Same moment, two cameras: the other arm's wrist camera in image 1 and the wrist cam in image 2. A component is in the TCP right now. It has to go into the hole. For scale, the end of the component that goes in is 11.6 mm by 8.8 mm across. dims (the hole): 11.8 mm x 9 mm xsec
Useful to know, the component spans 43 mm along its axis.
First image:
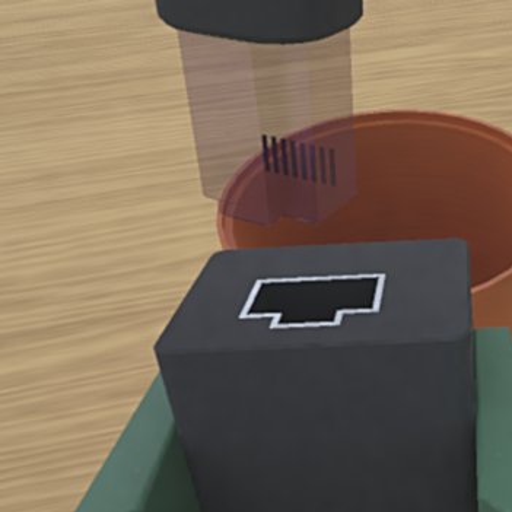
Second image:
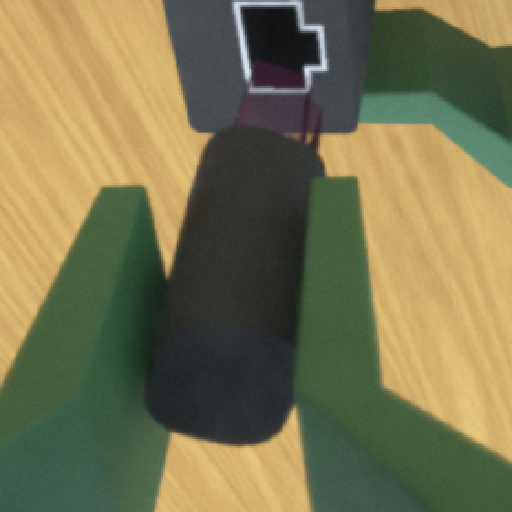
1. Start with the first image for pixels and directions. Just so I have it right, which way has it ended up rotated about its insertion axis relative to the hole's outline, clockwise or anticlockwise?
Clockwise
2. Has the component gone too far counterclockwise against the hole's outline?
No
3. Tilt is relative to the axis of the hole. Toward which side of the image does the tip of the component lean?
Left
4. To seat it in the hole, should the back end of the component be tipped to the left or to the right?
left
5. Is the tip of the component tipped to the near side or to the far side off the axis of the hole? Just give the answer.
Far side
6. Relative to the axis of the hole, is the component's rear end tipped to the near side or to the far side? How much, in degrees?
6 deg to the near side
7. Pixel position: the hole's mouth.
(315, 295)
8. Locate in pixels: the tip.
(281, 197)
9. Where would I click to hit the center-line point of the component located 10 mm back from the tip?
(269, 84)
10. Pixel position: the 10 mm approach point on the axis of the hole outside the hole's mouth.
(298, 196)
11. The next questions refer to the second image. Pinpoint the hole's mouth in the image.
(273, 48)
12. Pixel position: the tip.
(269, 109)
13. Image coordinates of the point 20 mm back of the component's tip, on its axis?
(252, 216)
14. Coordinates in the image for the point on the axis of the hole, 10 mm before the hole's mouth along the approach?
(260, 97)
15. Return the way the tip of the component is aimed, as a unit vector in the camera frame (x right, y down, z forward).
[-0.02, -0.59, 0.81]
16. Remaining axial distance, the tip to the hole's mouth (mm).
10.4 mm
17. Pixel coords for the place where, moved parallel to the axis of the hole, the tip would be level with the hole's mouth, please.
(282, 58)
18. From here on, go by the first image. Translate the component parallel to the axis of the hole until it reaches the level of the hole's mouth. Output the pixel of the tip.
(299, 300)
